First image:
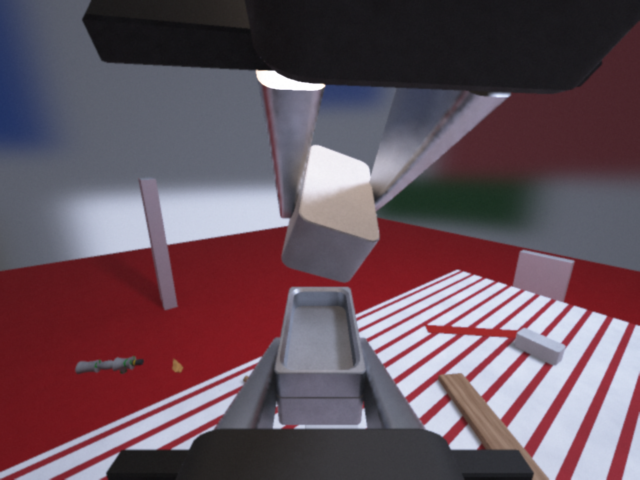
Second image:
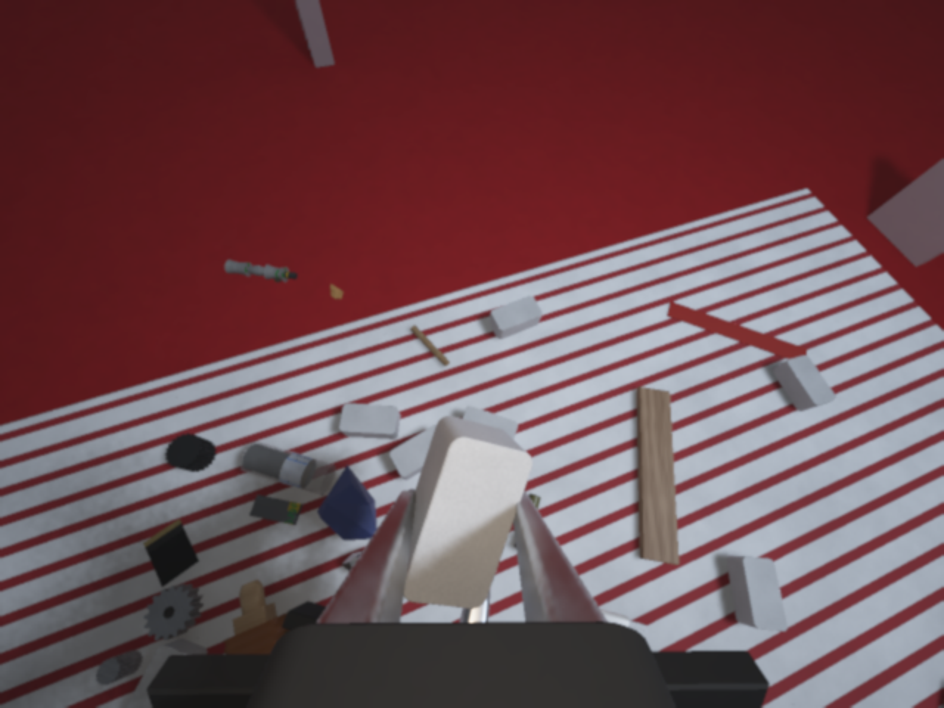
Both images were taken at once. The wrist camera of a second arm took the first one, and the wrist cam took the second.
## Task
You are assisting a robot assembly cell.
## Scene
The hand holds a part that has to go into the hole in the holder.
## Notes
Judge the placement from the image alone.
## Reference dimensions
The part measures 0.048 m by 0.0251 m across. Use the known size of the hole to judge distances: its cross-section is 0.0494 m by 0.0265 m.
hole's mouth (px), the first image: (319, 320)
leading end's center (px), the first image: (320, 228)
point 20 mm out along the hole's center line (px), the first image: (319, 280)
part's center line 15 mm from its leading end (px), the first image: (334, 198)
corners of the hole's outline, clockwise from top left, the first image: (294, 289), (345, 289), (357, 366), (282, 366)
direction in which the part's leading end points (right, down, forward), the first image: [-0.34, 0.67, 0.66]
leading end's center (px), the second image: (453, 491)
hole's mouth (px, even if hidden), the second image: (452, 501)
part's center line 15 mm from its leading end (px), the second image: (464, 515)
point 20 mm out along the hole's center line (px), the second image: (451, 502)
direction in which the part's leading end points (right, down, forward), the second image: [-0.25, -0.14, 0.96]
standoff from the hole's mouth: 41.0 mm
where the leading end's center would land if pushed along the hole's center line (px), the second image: (455, 490)
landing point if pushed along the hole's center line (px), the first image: (320, 314)

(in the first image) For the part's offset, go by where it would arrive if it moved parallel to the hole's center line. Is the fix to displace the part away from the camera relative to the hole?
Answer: No

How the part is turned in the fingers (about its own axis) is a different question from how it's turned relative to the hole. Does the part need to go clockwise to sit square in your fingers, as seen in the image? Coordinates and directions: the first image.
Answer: No

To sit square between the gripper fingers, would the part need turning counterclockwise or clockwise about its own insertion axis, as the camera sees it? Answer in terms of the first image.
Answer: Counterclockwise

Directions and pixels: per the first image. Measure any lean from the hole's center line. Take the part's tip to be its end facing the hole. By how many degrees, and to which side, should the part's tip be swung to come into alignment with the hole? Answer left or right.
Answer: 19.8 degrees, right

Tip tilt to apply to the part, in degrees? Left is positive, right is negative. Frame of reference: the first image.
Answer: -19.8°

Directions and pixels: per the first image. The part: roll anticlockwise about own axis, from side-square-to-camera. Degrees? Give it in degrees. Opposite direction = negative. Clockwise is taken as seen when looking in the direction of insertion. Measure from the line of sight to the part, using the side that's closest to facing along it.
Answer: +13.6

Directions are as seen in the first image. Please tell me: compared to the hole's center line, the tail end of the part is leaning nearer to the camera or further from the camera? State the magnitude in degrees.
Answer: nearer, 22.1°

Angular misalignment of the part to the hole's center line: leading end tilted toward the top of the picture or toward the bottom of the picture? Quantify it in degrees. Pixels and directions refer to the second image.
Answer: up, 25.7°

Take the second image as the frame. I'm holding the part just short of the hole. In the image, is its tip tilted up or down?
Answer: Up
